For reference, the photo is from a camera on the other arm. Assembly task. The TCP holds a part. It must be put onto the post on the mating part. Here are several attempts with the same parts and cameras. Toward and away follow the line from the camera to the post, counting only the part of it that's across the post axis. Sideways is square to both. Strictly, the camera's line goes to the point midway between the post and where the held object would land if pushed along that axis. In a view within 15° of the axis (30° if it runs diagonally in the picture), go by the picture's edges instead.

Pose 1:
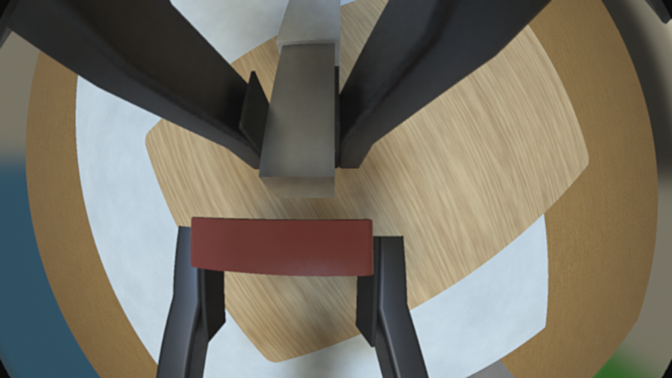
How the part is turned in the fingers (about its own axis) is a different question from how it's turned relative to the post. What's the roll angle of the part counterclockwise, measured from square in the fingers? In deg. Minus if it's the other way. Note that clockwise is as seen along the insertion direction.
9
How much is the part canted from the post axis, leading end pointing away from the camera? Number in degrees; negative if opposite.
-7
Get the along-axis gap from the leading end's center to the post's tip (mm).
12 mm

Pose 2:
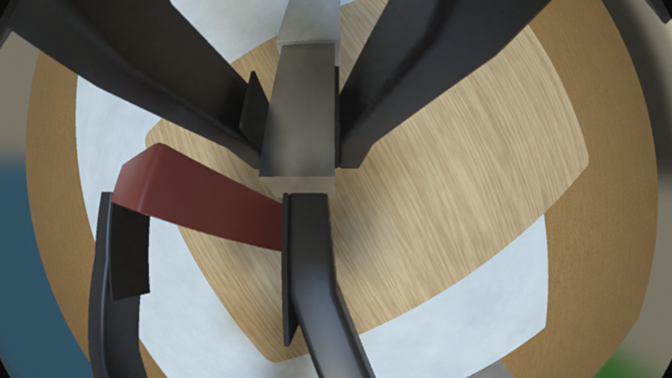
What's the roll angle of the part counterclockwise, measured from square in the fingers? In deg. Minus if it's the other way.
28
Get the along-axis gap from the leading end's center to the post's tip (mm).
5 mm

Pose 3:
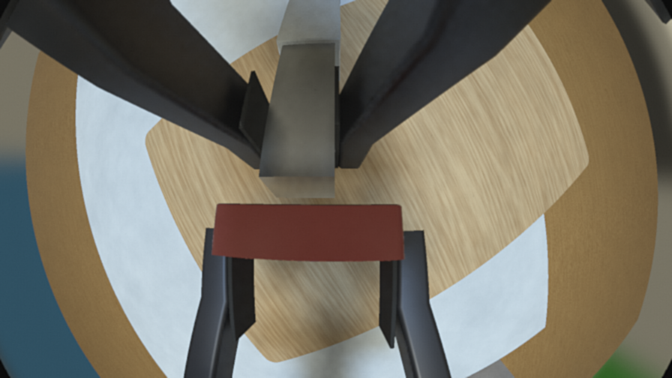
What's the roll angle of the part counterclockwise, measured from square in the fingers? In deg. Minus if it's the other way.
0
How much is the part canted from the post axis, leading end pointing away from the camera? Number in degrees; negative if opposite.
0
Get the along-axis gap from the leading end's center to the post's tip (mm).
11 mm

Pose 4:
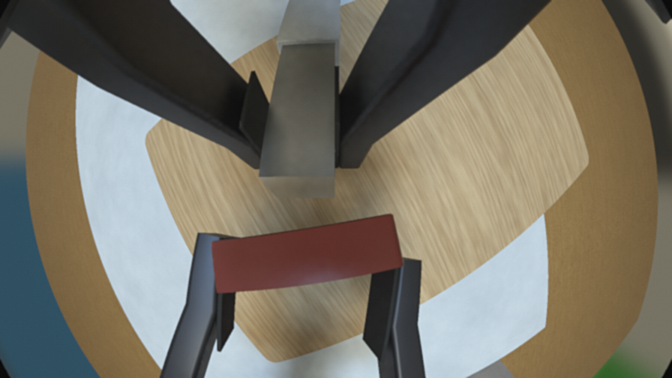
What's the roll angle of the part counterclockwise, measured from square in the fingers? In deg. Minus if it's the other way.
11
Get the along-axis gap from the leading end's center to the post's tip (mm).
16 mm

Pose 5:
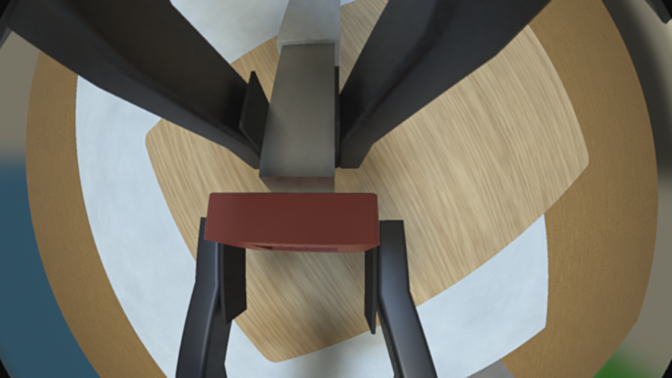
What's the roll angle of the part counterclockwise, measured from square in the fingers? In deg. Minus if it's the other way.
0
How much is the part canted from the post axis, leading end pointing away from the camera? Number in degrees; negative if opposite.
0
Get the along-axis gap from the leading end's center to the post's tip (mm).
8 mm

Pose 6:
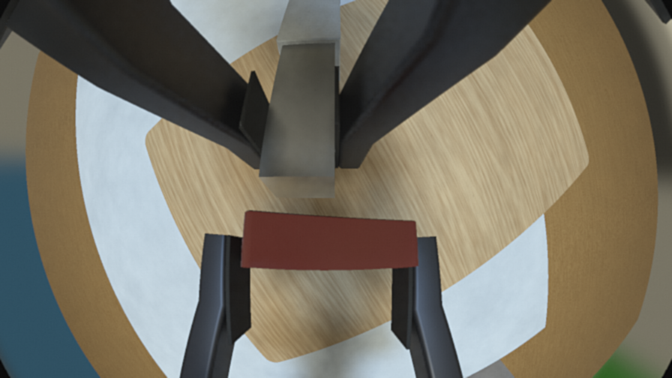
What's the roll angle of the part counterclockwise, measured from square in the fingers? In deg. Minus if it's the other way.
-17
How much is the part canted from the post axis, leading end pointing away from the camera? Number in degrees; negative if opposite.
0
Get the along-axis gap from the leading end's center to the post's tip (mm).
13 mm

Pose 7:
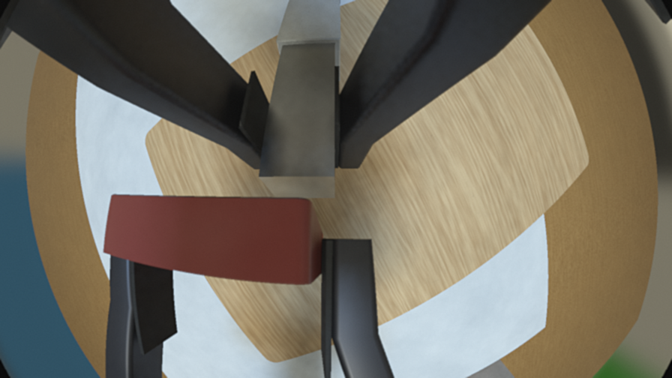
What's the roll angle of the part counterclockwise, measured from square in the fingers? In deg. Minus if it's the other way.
5
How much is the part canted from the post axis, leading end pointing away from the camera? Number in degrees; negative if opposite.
0
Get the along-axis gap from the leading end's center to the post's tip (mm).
14 mm

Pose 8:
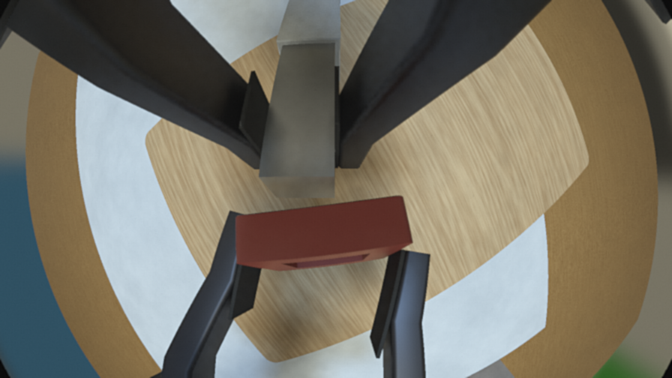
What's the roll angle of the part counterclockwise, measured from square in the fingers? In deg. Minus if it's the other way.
1
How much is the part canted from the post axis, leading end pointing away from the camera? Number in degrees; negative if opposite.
5
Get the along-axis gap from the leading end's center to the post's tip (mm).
11 mm
